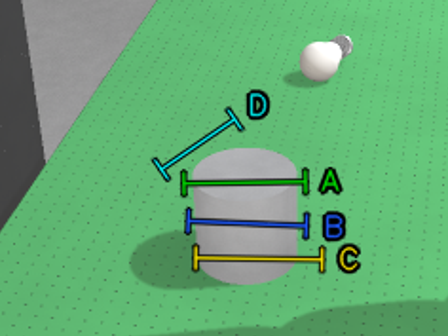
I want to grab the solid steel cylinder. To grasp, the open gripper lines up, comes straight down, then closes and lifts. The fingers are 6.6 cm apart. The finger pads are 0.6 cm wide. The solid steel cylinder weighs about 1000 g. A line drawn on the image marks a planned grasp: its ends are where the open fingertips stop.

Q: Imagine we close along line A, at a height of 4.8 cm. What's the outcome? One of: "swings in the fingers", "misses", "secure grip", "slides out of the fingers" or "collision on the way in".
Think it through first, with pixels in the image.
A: Open fingertips: (183, 183) and (305, 181)
Way in: clear.
The fingers overlap it by 0.6 cm from their tips.
Width at the pads: 5.5 cm
Once gripped, the pads press on it head-on.
Weight: about 1000 g
Center of mass: (246, 215), 0.1 cm horizontally from the middle of where it's gripped
The pads can hold that.
Answer: secure grip
